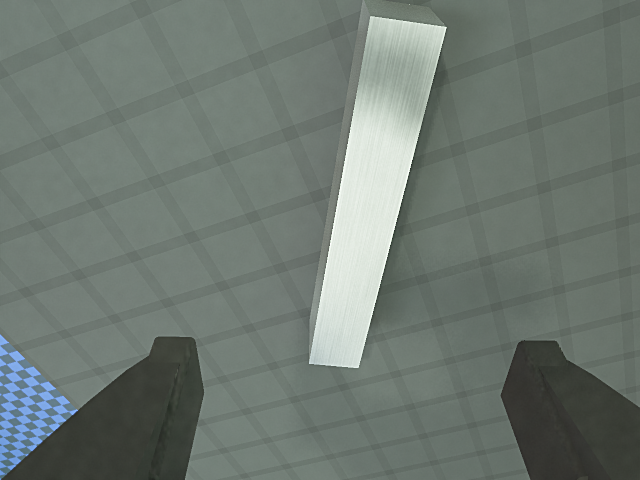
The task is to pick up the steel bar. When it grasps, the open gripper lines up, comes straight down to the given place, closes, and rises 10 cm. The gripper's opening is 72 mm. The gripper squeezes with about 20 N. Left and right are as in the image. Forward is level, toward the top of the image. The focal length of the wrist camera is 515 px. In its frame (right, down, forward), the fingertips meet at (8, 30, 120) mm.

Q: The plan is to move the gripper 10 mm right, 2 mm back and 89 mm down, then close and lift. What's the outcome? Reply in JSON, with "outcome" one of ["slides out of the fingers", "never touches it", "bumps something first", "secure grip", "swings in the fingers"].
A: {"outcome": "secure grip"}
